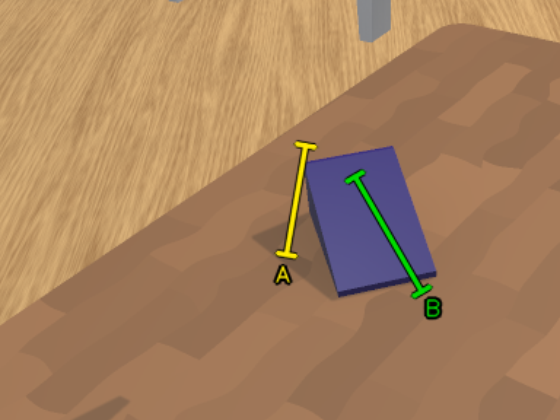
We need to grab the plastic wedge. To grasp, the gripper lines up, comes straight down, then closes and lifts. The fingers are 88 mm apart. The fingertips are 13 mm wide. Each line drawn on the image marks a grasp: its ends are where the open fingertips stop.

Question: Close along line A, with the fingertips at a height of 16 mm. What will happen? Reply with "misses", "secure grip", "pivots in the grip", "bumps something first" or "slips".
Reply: slips
